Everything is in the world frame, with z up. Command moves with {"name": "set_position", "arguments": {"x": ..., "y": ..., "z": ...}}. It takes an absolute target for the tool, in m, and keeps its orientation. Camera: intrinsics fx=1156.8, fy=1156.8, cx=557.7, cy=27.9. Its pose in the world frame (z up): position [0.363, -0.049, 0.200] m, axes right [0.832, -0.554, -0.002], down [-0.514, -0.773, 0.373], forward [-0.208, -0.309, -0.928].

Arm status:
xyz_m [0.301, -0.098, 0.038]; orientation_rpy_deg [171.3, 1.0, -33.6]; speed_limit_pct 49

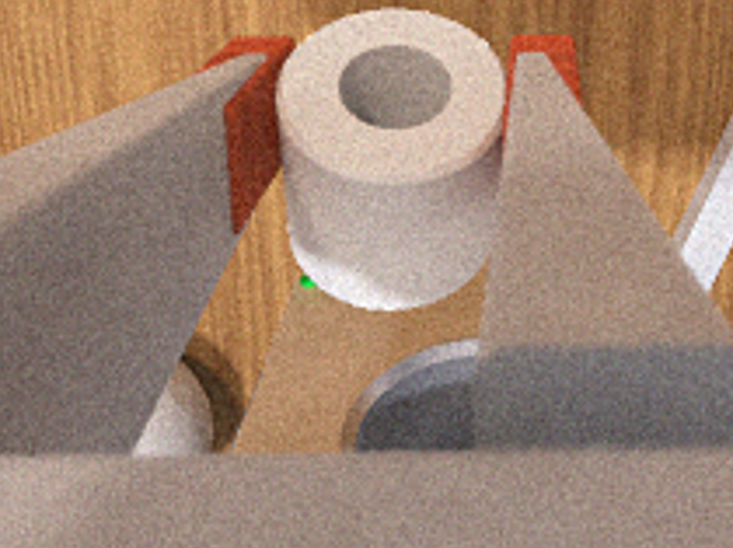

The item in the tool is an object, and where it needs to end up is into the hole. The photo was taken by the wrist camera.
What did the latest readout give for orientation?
[171.3, 1.0, -33.6]
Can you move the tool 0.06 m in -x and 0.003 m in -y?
{"name": "set_position", "arguments": {"x": 0.241, "y": -0.101, "z": 0.038}}
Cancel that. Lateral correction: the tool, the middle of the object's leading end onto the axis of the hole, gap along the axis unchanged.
{"name": "set_position", "arguments": {"x": 0.299, "y": -0.097, "z": 0.036}}
